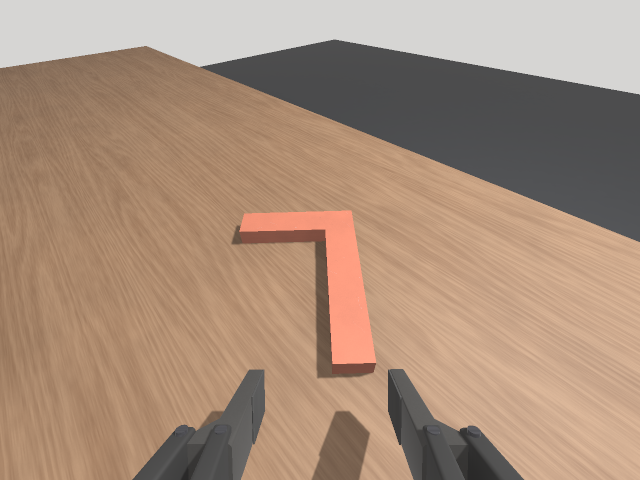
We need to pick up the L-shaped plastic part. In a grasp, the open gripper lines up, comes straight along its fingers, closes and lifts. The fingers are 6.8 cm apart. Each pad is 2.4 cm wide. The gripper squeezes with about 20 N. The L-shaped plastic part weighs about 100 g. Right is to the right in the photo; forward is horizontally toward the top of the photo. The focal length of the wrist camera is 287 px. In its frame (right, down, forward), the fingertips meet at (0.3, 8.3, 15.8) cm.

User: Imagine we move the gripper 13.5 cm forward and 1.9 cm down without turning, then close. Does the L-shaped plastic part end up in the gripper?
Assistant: Yes.
